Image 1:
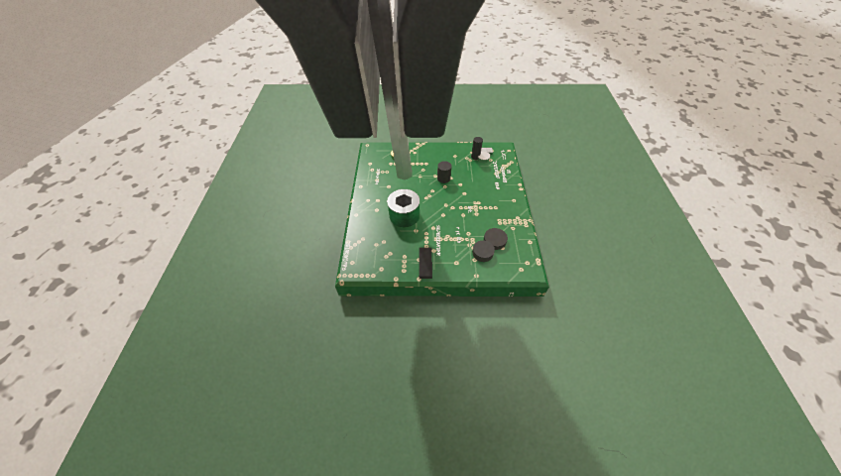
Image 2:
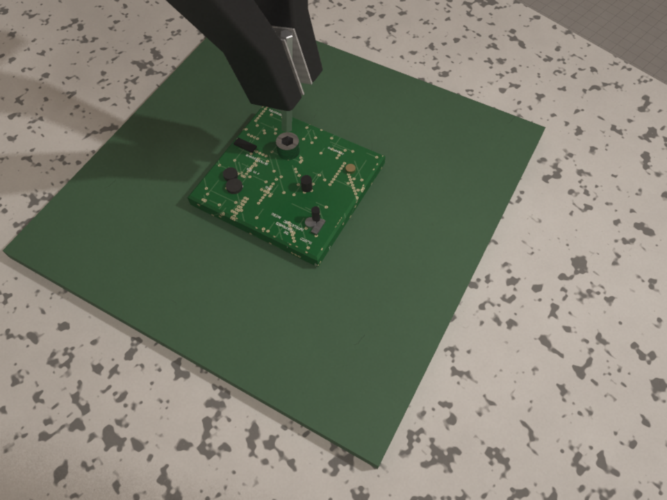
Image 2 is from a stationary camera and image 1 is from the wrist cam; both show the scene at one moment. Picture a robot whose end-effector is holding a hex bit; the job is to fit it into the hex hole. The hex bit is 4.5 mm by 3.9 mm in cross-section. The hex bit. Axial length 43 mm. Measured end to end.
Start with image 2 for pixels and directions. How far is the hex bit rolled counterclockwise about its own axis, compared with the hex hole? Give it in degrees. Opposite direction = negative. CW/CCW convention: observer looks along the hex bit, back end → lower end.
1
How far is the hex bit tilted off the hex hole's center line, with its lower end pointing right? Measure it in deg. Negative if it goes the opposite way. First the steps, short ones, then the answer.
Lower end at [286, 128]
30 mm back along its center line: [286, 66]
If it were straight, that would be at [279, 68]
The difference has a component of 7.7 px right
At about 2.95 px/mm, that's 7.7 / 2.95 = 2.6 mm
Its back end leans asin(2.6 / 30) = 5° that way, so its lower end points left
=> -5
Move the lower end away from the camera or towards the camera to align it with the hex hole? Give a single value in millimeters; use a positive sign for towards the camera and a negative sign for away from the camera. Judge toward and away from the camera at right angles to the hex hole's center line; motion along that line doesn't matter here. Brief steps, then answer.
Image 2: lower end at [286, 128], hex hole at [287, 141]
Image 1: lower end at [404, 175], hex hole at [403, 200]
Let g be the gap along the axis, d the offset away from image 2's camera, and s the offset to the right in image 2
s ≈ 0.4 mm
In image 2 it looks 4.6 mm out along the axis: 0.65 g + 0.76 d = 4.6
In image 1 it looks 6.6 mm out along the axis: 0.69 g - 0.39 d + 0.61 s = 6.6
Solving: g = 8.5 mm, d = -1.2 mm
=> -1.2
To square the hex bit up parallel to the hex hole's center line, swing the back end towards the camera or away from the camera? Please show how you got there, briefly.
If it were straight, the hex bit would be seen about 42° from end-on
It's seen about 44° from end-on
Its back end leans 44 - 42 = 2° away from the camera, so its lower end points towards the camera
=> towards
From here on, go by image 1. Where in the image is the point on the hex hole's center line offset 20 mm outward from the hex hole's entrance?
[399, 142]
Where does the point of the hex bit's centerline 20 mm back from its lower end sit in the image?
[394, 104]
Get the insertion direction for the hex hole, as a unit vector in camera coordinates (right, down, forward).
[0.01, 0.61, 0.79]
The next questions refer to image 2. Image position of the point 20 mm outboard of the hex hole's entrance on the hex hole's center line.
[282, 105]
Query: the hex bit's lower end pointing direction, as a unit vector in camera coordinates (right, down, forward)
[-0.07, 0.52, 0.85]
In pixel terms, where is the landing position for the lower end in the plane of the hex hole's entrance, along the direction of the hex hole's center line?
[288, 143]
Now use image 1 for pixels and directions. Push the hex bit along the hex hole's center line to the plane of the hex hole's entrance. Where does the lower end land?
[406, 198]
